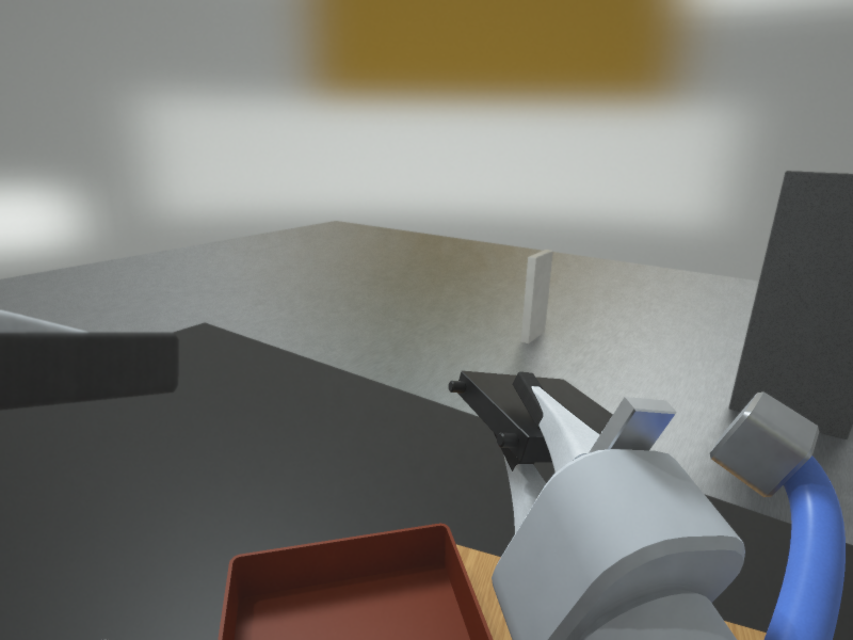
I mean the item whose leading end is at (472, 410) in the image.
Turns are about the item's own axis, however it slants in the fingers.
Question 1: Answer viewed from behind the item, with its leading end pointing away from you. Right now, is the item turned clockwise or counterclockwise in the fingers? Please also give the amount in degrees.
15° clockwise

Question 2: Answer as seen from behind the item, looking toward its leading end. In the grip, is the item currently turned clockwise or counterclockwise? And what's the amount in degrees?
15° clockwise

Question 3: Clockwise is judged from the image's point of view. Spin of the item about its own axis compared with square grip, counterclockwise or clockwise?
Counterclockwise

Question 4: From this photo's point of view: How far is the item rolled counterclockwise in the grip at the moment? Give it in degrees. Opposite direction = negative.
15
